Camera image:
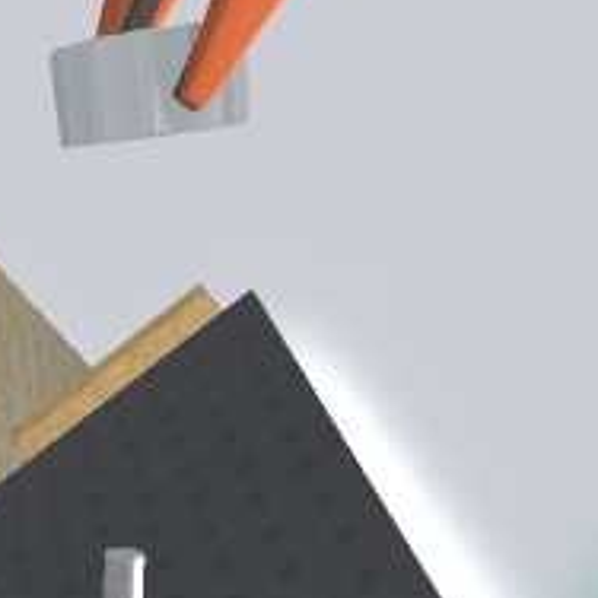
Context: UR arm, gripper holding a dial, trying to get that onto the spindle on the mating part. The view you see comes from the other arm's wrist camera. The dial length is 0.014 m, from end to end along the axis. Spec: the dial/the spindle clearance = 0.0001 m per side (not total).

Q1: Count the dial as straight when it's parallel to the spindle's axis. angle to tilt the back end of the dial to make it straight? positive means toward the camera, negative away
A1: -4°
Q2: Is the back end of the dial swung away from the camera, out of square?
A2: No
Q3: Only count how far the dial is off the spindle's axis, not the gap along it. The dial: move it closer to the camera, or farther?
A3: Closer
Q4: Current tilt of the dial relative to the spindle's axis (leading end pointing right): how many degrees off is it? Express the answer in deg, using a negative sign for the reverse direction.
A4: 9
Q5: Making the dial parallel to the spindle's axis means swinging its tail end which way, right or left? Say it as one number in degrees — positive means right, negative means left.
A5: 9
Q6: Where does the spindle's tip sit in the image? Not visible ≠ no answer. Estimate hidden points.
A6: [124, 553]
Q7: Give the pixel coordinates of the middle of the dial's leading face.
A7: [154, 135]
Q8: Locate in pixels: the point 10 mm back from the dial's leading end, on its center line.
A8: [148, 68]
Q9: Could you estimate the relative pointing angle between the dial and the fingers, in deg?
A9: 35
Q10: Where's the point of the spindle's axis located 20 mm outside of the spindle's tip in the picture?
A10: [128, 443]
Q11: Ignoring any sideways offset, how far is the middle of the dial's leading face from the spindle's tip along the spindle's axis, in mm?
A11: 70 mm
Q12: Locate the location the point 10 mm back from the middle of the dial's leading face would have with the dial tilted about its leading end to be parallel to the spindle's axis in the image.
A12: [157, 68]
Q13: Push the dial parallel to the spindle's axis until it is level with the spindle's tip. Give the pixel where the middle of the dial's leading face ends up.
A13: [139, 544]
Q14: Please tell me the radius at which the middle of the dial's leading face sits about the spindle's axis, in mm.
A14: 7
